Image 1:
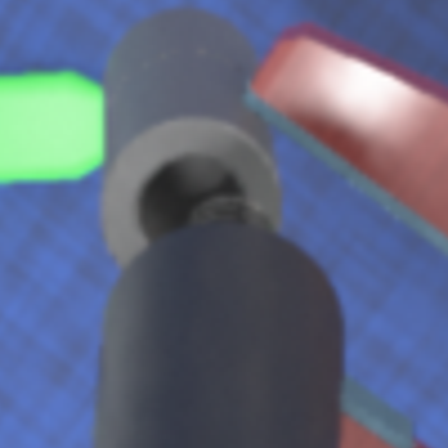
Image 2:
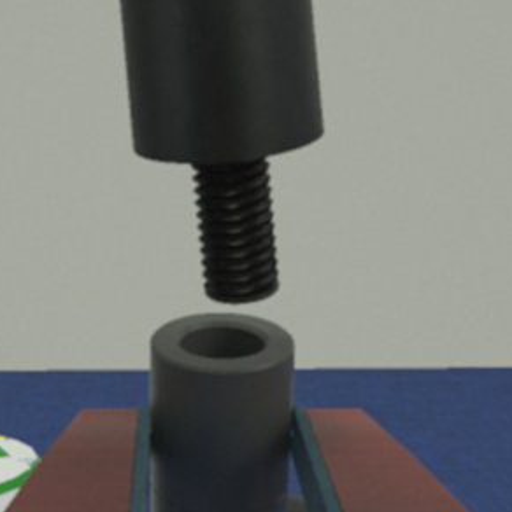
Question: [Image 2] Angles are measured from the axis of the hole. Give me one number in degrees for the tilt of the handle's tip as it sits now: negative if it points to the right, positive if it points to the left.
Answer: -6°
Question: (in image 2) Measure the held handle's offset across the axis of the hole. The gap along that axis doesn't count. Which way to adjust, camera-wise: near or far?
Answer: Far.
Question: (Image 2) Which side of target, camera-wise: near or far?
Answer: Near.
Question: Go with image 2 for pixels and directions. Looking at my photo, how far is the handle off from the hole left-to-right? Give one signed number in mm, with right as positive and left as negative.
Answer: +2 mm
